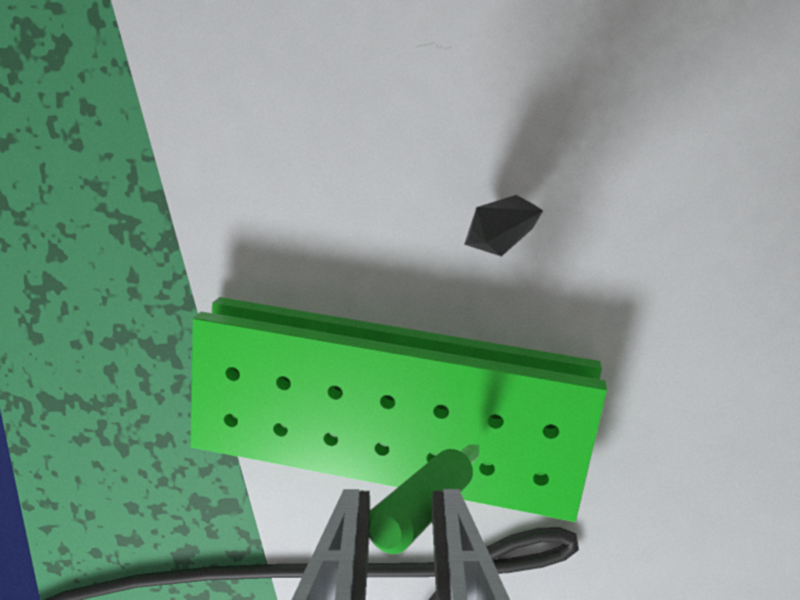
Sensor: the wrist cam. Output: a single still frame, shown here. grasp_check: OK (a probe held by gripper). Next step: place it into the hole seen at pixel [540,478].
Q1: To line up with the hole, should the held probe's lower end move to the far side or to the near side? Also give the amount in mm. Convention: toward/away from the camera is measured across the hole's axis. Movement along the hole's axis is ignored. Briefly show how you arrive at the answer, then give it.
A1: Tip at (478, 445), hole at (540, 478)
Gap along the axis ≈ 3.2 mm
Pushed straight in, it lands at (479, 440)
Its miss has a component of 34.4 px to the near side
Scale that way ≈ 2.83 px/mm
Offset = 34.4 / 2.83 = 12.2 mm
Answer: 12.2 mm to the far side

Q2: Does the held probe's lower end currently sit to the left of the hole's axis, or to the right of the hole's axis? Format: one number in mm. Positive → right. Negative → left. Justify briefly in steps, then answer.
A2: Tip at (478, 445), hole at (540, 478)
Gap along the axis ≈ 3.2 mm
Pushed straight in, it lands at (479, 440)
Its miss has a component of 62.9 px left
Scale that way ≈ 3.26 px/mm
Offset = 62.9 / 3.26 = 19.3 mm
Answer: -19.3

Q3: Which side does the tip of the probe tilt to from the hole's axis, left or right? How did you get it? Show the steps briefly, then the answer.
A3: Tip at (478, 445)
50 mm back along its center line: (416, 503)
If it were straight, that would be at (466, 550)
The difference has a component of 51.3 px left
At about 4.13 px/mm, that's 51.3 / 4.13 = 12.4 mm
Its tail end leans asin(12.4 / 50) = 14° that way, so its tip points right
Answer: Right

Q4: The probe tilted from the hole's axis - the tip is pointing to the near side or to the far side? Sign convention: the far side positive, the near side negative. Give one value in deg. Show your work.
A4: Tip at (478, 445)
50 mm back along its center line: (416, 503)
If it were straight, that would be at (466, 550)
The difference has a component of 36.0 px to the near side
At about 3.51 px/mm, that's 36.0 / 3.51 = 10.3 mm
Its tail end leans asin(10.3 / 50) = 12° that way, so its tip points to the far side
Answer: 12

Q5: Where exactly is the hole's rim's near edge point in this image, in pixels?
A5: (541, 471)

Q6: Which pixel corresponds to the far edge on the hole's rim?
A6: (540, 486)

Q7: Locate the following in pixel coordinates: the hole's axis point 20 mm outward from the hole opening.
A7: (542, 517)

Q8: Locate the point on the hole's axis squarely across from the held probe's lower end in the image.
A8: (541, 484)
